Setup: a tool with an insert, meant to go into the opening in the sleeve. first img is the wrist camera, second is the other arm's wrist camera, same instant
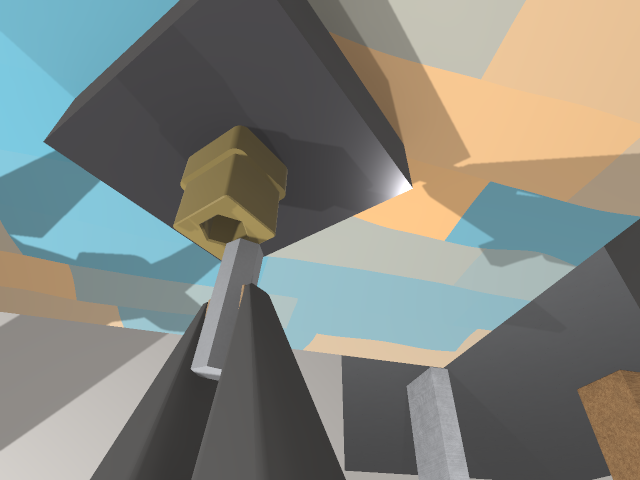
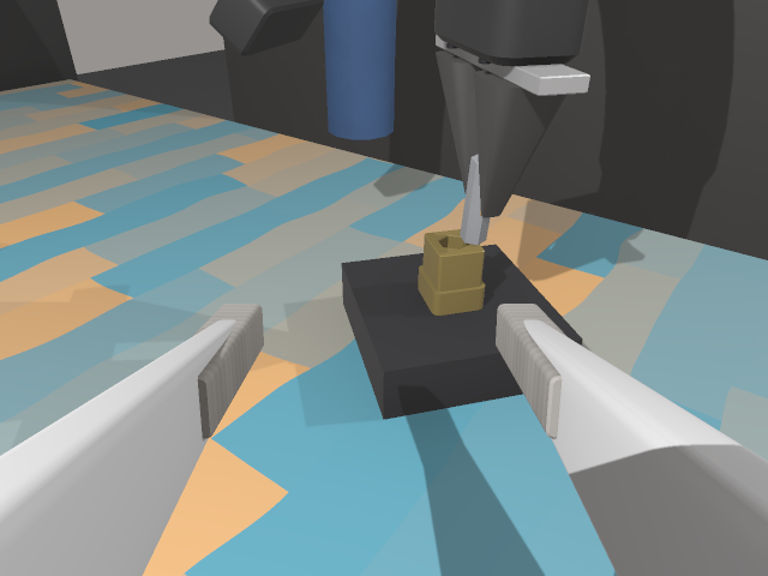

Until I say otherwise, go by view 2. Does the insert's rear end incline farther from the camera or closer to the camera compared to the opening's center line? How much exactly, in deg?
Closer, 6°
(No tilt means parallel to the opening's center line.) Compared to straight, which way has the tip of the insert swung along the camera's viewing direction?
Away from the camera
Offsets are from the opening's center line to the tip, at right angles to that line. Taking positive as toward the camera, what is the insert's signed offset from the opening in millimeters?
-4 mm
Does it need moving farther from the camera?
No.
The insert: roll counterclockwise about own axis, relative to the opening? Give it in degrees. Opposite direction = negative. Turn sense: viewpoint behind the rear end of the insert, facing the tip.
0
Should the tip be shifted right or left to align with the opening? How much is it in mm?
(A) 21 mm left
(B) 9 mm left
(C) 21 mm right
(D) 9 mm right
B
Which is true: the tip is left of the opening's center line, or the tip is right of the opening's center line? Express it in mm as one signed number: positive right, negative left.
9
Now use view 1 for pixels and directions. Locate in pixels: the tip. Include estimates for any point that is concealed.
(245, 249)
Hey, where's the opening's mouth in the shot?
(224, 231)
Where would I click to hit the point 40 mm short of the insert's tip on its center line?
(214, 371)
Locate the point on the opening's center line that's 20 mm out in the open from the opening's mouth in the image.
(213, 285)
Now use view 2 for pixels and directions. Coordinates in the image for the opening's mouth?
(453, 241)
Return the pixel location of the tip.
(472, 237)
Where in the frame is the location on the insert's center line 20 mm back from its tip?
(478, 201)
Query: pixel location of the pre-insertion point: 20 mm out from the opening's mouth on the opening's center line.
(456, 202)
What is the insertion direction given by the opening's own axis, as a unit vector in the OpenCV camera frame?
[0.00, 0.85, 0.52]
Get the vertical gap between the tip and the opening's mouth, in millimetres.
1 mm
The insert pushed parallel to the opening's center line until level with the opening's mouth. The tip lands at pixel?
(472, 239)
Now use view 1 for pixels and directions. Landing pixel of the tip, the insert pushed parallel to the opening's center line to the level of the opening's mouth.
(245, 247)
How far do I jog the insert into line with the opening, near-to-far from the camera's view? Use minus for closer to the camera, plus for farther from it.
-6 mm
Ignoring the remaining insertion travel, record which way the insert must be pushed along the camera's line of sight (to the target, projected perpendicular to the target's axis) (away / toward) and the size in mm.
Toward, 6 mm
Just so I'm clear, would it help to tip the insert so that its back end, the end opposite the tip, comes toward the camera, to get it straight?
Yes
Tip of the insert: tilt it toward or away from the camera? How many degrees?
Away, 5°
